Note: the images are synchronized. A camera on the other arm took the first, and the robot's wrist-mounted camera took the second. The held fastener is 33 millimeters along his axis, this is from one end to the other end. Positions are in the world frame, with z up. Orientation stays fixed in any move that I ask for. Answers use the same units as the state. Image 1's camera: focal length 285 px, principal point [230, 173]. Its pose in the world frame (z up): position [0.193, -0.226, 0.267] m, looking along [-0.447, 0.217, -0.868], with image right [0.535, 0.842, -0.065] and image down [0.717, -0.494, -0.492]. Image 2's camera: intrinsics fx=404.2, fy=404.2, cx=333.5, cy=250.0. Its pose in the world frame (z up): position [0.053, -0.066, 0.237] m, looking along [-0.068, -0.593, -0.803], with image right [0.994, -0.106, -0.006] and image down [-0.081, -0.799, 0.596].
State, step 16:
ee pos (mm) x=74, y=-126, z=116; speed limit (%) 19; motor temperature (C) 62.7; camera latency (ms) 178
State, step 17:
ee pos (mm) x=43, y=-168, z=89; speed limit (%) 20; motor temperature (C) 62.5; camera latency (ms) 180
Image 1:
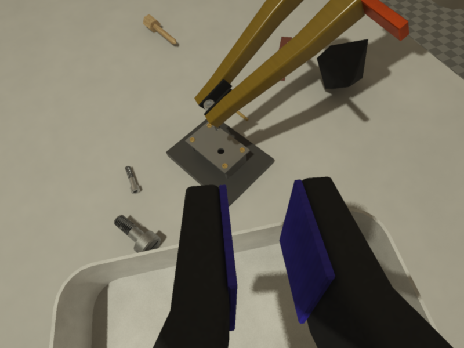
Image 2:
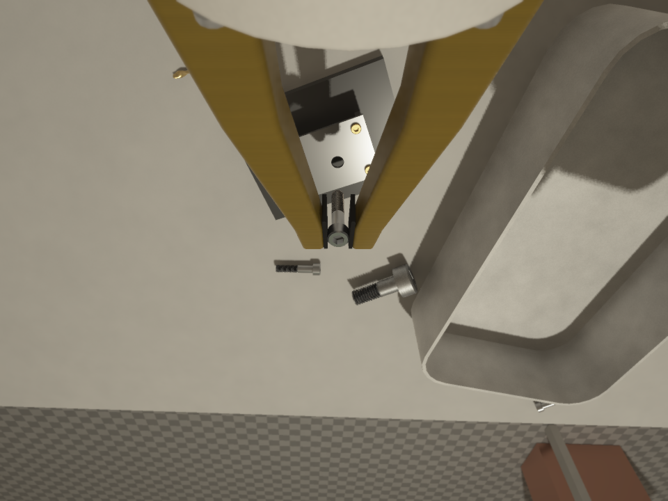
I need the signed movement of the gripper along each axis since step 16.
x=-31, y=-42, z=-27
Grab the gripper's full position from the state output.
x=43, y=-168, z=89
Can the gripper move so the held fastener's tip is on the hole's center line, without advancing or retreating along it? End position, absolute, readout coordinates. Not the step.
x=43, y=-168, z=89
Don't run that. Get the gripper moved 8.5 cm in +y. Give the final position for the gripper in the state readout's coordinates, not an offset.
x=43, y=-83, z=89
